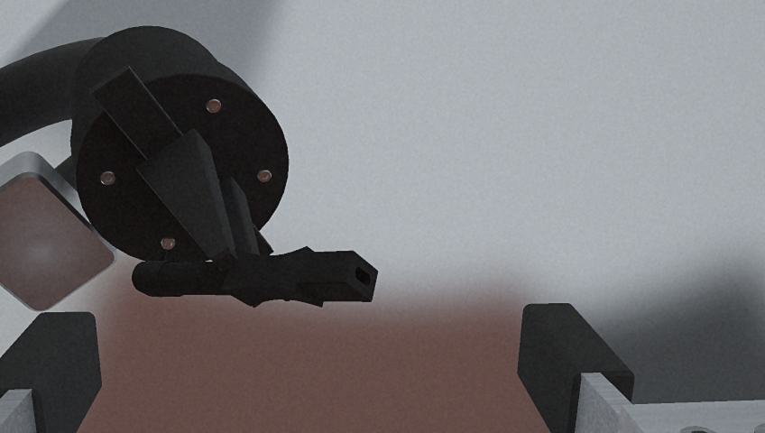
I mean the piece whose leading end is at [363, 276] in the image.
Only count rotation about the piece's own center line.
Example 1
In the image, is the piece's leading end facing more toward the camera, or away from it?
Toward
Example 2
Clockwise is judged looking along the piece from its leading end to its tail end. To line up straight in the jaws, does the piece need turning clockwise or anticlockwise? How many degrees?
16 degrees clockwise
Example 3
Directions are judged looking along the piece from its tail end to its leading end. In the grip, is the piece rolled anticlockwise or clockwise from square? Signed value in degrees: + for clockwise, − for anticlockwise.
16
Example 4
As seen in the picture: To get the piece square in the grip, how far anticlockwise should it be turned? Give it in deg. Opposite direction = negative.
-16
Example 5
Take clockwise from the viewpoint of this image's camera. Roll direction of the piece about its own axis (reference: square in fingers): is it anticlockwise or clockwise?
Anticlockwise
